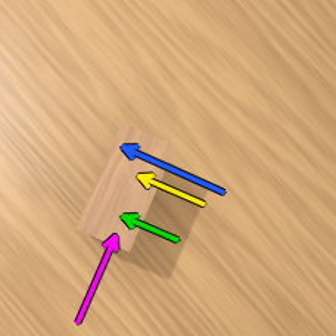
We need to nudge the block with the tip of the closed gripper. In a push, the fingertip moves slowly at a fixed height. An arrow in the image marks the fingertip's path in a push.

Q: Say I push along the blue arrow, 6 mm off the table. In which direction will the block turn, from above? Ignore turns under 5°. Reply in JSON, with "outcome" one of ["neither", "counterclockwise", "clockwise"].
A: {"outcome": "counterclockwise"}
